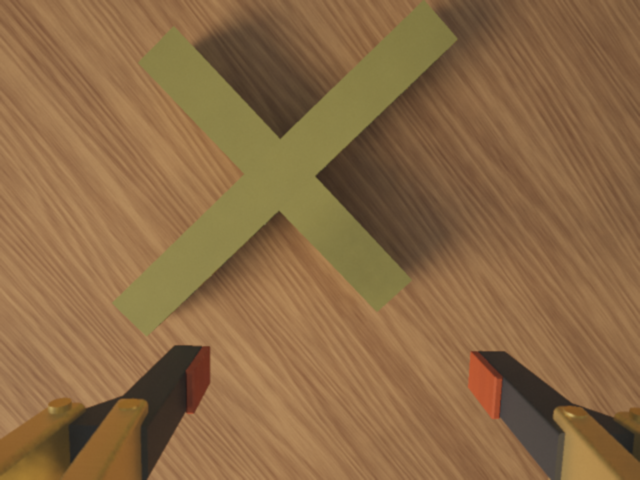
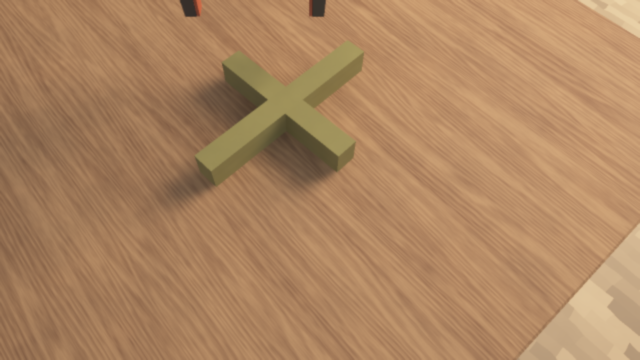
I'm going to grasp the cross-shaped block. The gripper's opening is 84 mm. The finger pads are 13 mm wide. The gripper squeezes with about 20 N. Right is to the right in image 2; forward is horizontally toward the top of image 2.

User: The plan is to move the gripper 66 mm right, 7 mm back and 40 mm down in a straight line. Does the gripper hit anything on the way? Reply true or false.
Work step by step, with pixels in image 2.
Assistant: Path of the gripper's tip: (255, 11) to (336, 56)
Height above the table: 55 mm to 15 mm
Nothing is in the way.
Answer: false
